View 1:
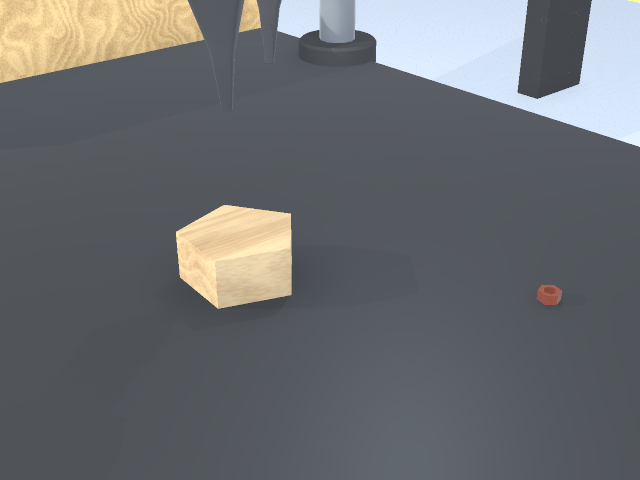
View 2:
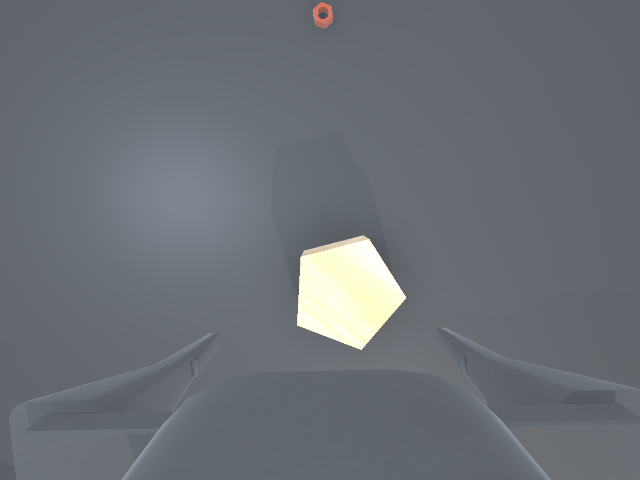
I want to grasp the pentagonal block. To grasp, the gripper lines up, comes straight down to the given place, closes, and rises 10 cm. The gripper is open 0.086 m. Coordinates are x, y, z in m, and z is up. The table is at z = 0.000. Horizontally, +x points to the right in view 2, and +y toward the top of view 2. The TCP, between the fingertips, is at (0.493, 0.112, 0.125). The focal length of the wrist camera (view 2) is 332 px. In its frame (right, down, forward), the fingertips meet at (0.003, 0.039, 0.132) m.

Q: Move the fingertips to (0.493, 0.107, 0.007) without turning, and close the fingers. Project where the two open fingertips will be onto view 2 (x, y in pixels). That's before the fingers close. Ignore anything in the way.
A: (268, 285) and (383, 282)

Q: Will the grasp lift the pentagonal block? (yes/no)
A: no

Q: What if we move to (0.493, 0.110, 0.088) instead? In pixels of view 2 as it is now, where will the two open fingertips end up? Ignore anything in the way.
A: (242, 314) and (411, 310)

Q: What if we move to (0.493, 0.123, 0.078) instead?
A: (246, 286) and (407, 282)
